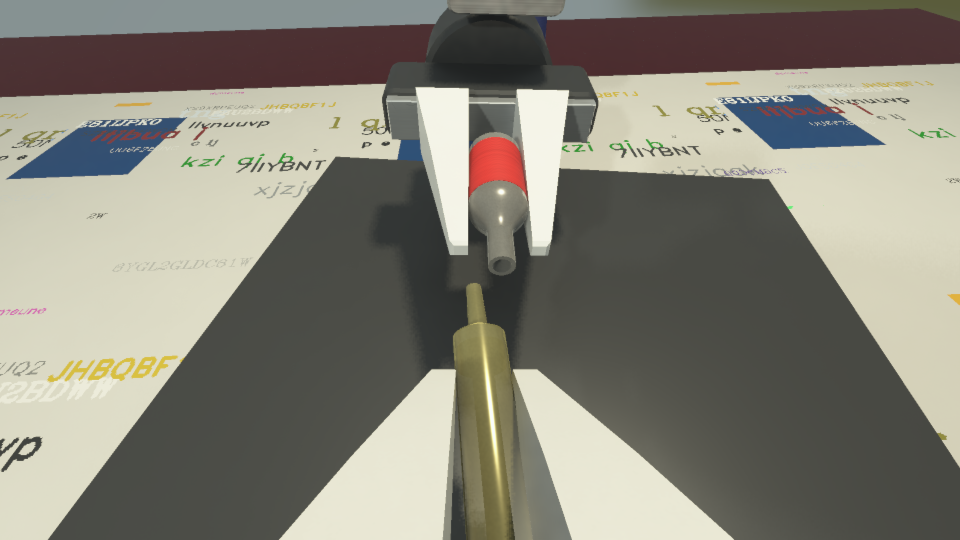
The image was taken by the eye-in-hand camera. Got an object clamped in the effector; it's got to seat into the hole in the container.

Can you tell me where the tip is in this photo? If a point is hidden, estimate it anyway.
(473, 287)

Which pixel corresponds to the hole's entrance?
(502, 266)

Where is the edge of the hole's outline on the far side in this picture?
(502, 272)

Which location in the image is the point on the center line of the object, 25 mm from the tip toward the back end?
(481, 361)

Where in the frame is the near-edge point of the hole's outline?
(502, 259)

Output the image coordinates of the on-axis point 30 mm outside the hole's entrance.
(507, 342)

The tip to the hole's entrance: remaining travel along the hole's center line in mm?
12 mm

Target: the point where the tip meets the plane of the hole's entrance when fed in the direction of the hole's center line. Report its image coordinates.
(473, 259)

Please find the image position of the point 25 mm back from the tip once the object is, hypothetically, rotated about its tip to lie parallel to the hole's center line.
(474, 358)

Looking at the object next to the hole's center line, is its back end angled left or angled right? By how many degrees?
4.4° right

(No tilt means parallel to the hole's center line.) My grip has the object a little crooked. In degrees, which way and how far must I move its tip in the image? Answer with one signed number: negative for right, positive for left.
-4.4°

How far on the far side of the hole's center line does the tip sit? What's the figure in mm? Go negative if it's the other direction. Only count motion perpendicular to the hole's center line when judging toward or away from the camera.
-4

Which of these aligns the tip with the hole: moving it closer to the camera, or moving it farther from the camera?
Farther

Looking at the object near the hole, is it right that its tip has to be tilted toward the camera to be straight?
No

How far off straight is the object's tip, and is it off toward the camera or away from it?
5.4°, toward the camera
